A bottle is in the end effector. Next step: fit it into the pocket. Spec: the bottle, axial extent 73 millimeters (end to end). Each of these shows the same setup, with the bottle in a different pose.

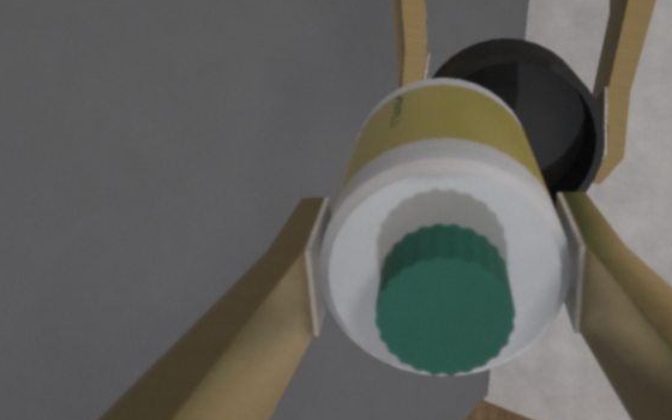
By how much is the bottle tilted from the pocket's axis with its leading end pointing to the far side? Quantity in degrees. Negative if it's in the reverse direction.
0
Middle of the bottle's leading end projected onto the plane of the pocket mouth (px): [440, 150]

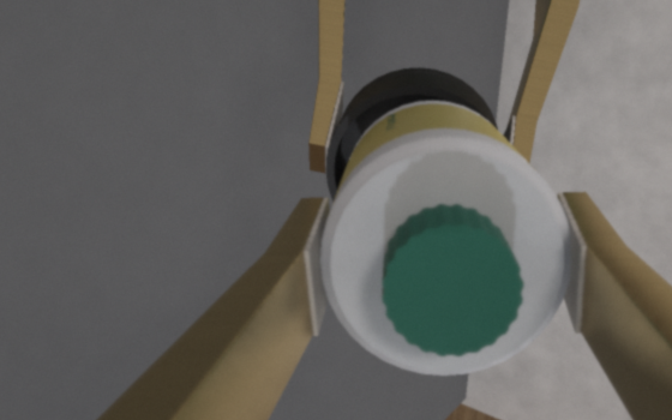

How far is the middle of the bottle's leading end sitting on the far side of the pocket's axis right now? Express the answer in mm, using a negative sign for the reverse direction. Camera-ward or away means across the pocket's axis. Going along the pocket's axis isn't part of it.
-1.4

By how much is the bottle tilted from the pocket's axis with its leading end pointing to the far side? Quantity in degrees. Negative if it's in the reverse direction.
9
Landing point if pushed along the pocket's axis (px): [431, 170]

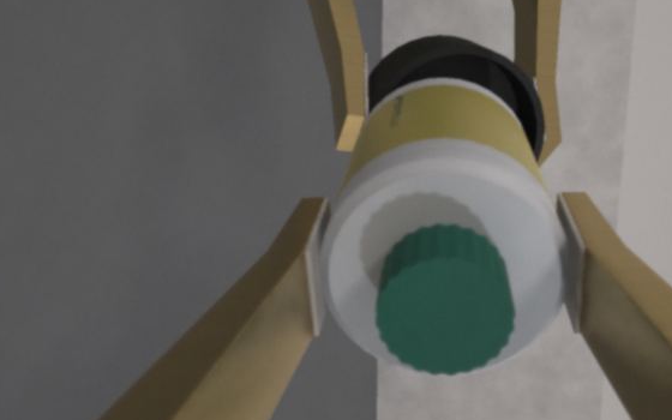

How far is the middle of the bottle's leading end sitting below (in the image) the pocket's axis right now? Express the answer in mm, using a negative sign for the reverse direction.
3.4

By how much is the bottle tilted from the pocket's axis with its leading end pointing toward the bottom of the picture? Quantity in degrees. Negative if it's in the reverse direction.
-3
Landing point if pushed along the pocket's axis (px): [433, 152]

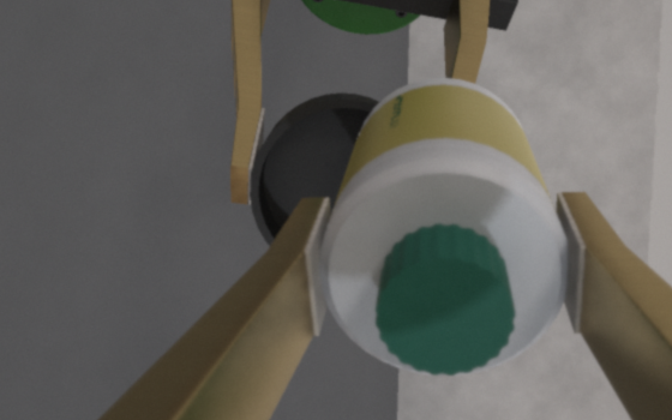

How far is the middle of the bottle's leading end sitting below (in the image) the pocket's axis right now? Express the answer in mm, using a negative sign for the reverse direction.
-10.0

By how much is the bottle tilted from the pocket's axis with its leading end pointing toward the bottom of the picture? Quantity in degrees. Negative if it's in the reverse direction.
-11
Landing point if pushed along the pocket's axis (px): [436, 155]

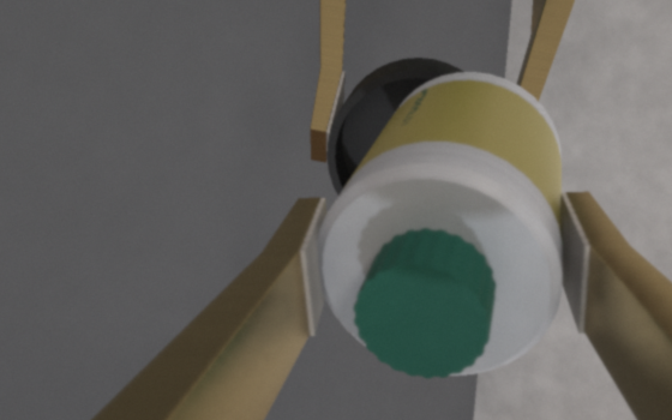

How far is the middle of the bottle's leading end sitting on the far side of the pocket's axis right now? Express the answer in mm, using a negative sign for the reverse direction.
-5.2

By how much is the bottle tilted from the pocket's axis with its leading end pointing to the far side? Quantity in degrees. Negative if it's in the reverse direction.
-6
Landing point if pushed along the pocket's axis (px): [469, 140]

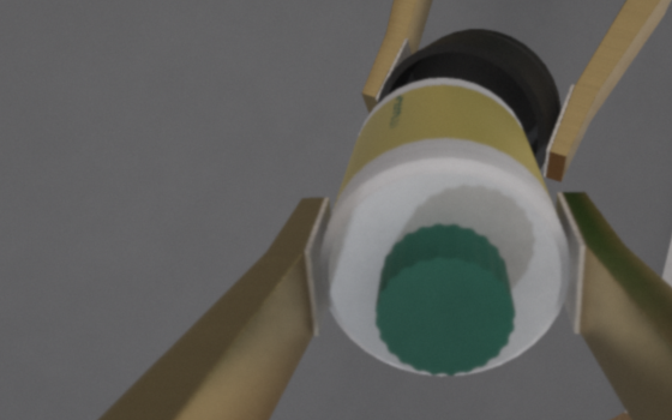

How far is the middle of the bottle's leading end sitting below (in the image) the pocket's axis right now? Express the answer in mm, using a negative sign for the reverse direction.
1.8
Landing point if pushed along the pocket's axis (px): [461, 139]

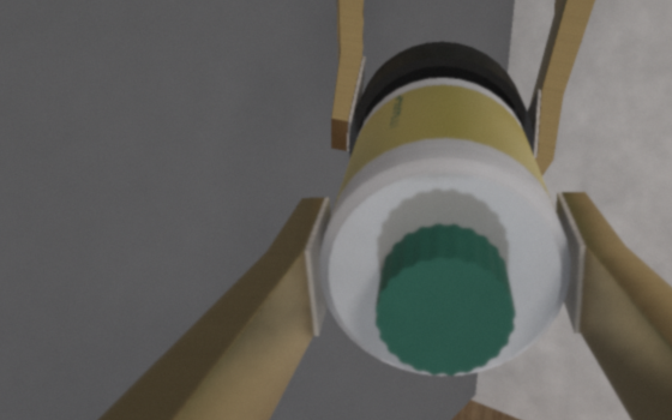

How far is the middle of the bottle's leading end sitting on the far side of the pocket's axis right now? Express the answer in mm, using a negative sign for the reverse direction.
0.0

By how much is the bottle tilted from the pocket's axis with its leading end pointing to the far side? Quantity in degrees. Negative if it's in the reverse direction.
0
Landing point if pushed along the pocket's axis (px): [440, 149]

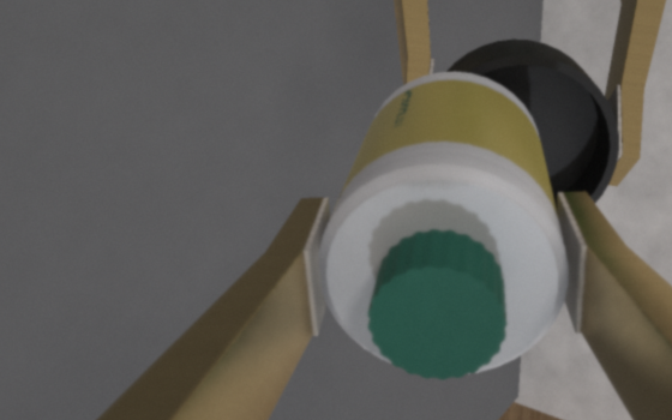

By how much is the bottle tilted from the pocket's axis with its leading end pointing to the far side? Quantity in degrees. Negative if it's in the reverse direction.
-2
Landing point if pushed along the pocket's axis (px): [452, 152]
